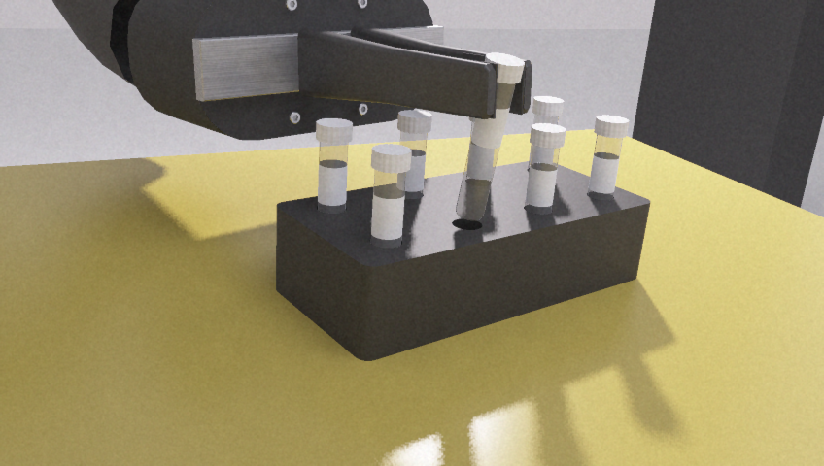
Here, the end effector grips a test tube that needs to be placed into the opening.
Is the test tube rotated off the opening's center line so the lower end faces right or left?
left
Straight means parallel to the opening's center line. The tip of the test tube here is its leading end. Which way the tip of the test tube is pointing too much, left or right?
It points too much to the left.
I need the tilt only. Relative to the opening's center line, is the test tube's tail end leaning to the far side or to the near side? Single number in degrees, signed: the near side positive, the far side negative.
6
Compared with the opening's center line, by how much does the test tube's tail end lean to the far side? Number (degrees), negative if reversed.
-6
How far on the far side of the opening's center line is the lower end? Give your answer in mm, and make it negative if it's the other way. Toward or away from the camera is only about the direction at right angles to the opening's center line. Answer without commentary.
-1.3
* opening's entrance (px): (467, 224)
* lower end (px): (469, 214)
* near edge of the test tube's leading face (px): (468, 220)
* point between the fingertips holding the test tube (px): (510, 90)
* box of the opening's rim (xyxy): [451, 218, 482, 230]
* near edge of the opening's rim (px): (466, 229)
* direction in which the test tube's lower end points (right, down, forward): [-0.17, 0.87, 0.47]
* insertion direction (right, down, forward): [-0.07, 0.93, 0.36]
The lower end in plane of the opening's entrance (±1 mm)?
no
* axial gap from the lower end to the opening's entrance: 4.2 mm
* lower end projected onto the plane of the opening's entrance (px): (467, 225)
